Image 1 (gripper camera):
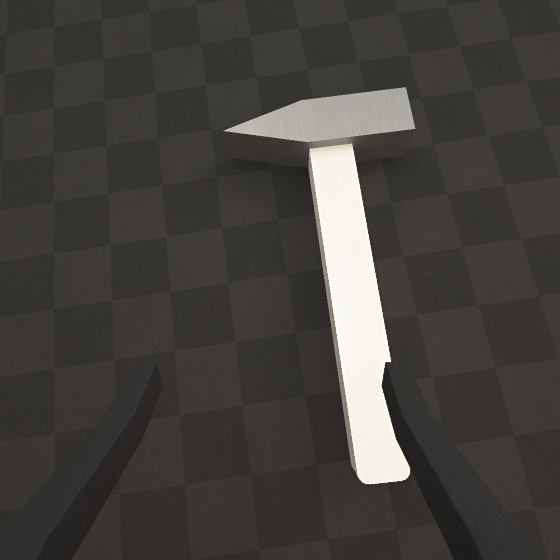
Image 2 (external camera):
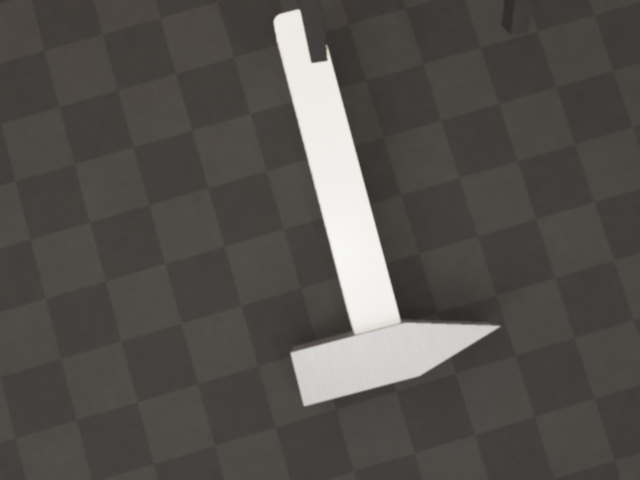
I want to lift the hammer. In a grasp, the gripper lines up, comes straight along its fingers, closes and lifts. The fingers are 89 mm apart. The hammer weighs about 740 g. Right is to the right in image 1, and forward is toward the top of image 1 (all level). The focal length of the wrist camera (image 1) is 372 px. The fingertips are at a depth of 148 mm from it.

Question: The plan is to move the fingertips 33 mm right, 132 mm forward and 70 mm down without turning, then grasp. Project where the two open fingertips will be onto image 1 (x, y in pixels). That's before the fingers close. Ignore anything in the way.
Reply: [261, 169] and [396, 165]

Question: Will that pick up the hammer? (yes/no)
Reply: yes

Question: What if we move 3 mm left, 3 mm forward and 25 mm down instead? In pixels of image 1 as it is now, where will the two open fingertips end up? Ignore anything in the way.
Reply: [173, 367] and [364, 366]

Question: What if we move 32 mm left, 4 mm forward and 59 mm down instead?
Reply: [141, 366] and [300, 366]
